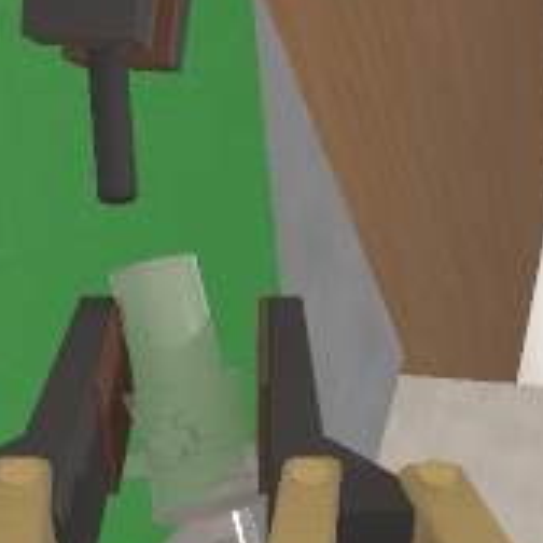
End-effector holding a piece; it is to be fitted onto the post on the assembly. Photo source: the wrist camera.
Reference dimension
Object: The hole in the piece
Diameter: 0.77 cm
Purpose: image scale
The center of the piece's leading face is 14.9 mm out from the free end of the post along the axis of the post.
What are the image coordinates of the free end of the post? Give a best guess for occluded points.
[118, 200]
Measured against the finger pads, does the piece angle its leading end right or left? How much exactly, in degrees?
left, 14 deg
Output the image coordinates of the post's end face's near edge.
[117, 196]
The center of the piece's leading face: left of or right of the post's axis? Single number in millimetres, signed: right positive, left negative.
4.8
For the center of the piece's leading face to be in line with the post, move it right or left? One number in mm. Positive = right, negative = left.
-4.8
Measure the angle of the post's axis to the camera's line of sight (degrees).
76 deg
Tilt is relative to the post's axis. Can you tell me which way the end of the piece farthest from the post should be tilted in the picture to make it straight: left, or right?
Left
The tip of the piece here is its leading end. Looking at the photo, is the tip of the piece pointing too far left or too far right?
It's pointing too far left.
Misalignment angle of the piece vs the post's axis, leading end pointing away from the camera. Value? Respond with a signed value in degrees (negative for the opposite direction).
-3
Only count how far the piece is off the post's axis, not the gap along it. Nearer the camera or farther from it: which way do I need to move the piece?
Farther from it.
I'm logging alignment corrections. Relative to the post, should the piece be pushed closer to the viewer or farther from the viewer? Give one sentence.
It should be pushed farther from the viewer.
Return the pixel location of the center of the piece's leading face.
[152, 264]
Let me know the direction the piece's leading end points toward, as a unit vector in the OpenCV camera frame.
[-0.24, -0.97, -0.03]
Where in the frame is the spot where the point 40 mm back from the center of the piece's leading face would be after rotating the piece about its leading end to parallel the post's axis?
[172, 518]
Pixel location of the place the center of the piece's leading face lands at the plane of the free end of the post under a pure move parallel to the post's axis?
[144, 171]
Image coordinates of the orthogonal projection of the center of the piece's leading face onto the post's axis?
[124, 284]
